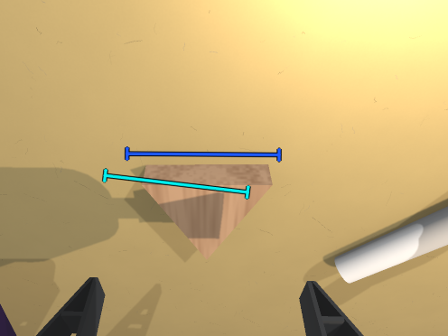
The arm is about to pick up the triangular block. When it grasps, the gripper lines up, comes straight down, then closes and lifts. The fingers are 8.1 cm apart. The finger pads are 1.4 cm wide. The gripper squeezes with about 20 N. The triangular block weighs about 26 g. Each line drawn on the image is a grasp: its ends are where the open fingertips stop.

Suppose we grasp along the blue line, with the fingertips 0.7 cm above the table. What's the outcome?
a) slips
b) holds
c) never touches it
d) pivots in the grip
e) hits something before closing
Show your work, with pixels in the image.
Open fingertips: (127, 153) and (279, 154)
Way in: clear.
Between the pads: nothing. They close 0.5 cm to the side of it.
Answer: c
